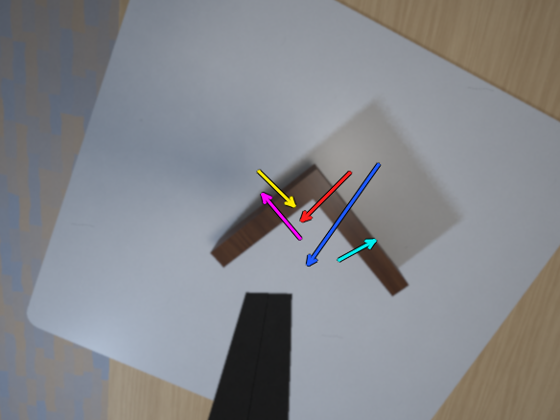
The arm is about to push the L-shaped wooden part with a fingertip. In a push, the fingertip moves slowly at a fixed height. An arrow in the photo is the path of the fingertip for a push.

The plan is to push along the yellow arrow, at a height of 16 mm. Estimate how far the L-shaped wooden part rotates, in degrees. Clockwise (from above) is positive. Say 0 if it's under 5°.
0
